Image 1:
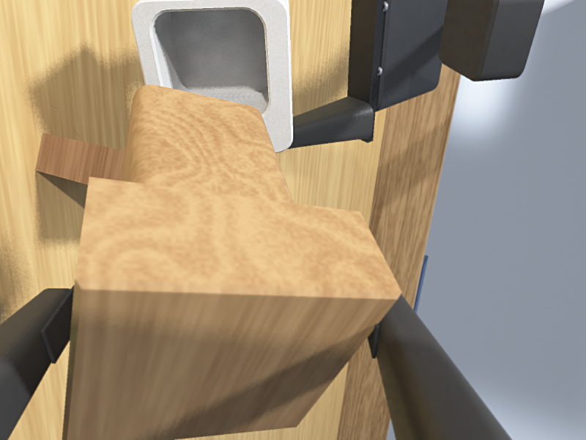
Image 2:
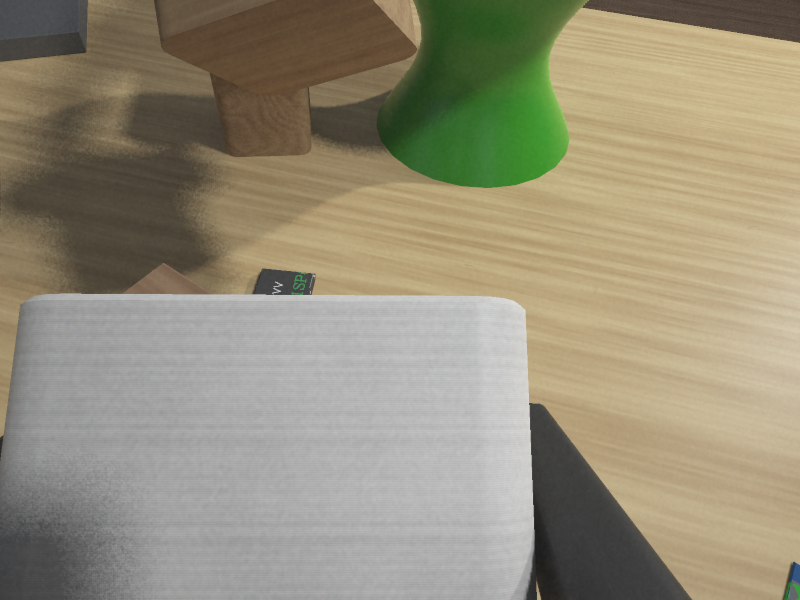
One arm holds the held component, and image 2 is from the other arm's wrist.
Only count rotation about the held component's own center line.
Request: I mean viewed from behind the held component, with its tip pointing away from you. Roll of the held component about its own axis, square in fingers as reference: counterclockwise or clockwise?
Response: Clockwise
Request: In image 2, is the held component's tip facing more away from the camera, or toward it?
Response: Toward
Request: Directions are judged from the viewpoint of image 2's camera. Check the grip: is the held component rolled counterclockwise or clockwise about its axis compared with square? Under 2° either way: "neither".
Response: Counterclockwise
